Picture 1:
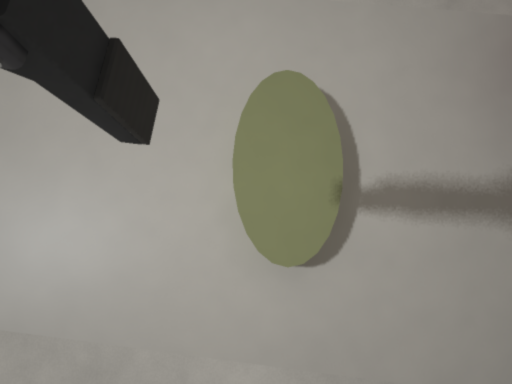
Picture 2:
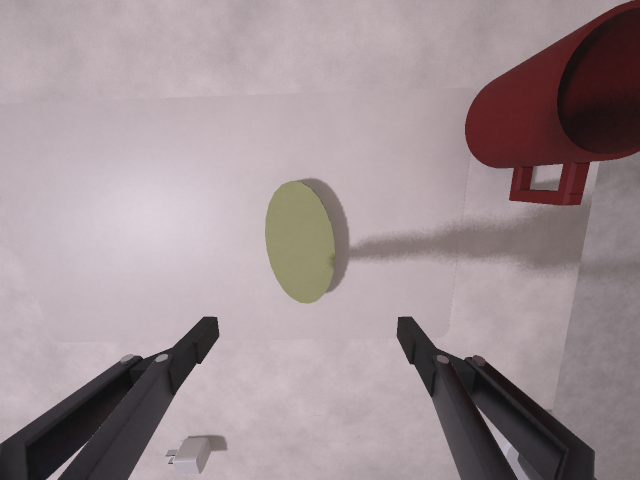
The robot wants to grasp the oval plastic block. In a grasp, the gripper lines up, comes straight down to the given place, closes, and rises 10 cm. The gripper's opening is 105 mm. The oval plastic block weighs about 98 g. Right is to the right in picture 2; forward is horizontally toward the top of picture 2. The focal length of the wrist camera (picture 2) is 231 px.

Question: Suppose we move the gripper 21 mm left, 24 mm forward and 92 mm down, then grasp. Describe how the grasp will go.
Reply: It's held firmly, and lifts cleanly.
